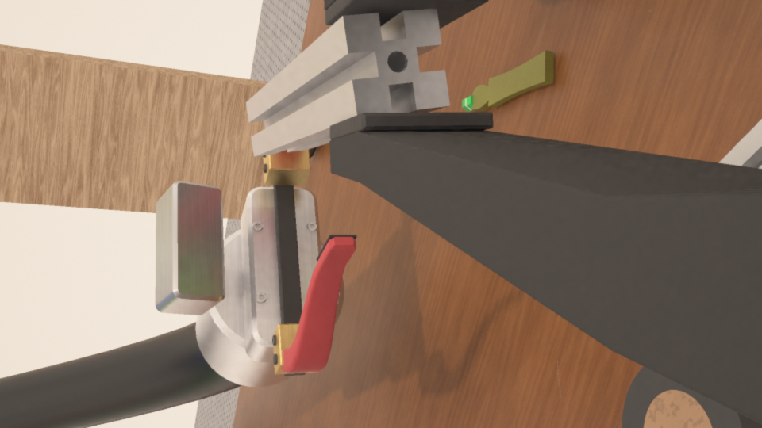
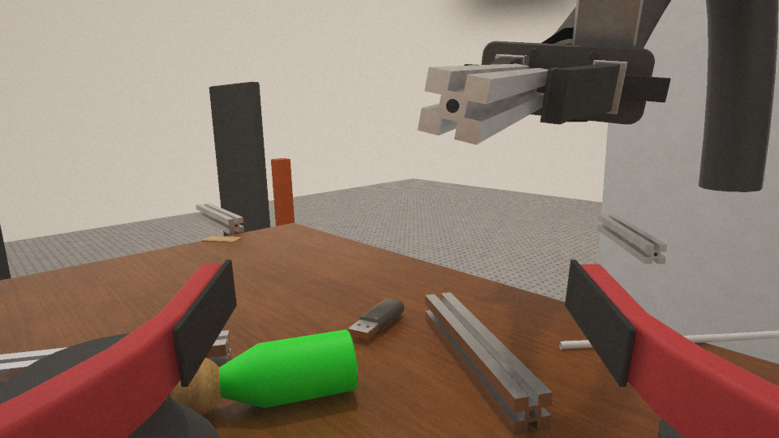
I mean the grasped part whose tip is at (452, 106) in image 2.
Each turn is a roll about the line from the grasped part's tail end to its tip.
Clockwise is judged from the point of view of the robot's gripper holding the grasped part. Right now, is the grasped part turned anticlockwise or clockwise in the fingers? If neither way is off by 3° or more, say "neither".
Anticlockwise

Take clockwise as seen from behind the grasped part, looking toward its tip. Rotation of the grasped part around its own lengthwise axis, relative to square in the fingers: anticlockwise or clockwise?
Anticlockwise

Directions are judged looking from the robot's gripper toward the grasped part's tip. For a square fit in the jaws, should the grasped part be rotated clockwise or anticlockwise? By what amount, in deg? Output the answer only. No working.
6.2° clockwise
